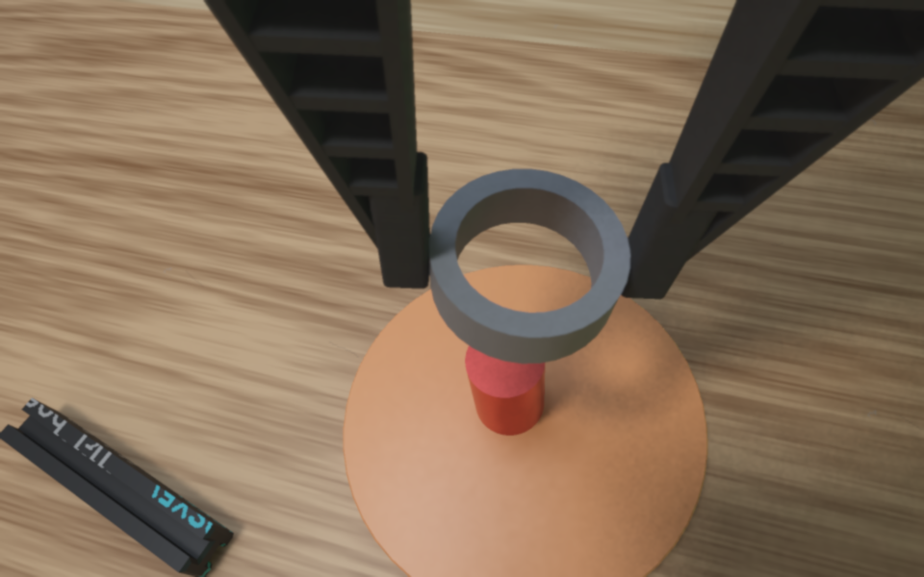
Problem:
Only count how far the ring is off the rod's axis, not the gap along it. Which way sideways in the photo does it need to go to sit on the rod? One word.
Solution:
left
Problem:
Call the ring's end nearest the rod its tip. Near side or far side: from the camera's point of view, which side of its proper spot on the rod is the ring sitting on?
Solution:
Near side
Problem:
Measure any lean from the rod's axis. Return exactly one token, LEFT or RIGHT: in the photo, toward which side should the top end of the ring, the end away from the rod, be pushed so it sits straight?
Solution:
LEFT
